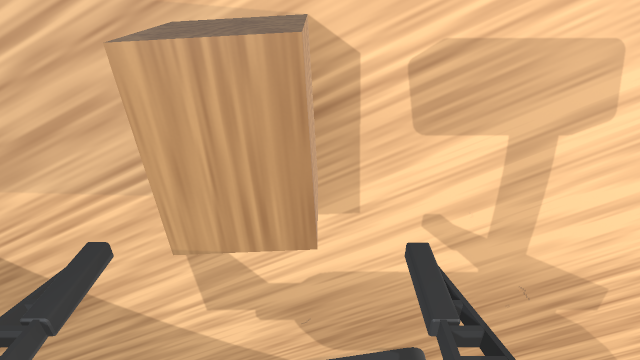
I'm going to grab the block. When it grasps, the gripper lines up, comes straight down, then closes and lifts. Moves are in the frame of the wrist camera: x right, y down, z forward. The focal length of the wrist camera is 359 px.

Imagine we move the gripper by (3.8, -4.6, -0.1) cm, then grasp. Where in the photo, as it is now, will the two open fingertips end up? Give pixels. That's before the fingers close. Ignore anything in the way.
(216, 120) and (511, 120)

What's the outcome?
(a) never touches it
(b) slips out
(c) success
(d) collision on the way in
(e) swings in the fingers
d
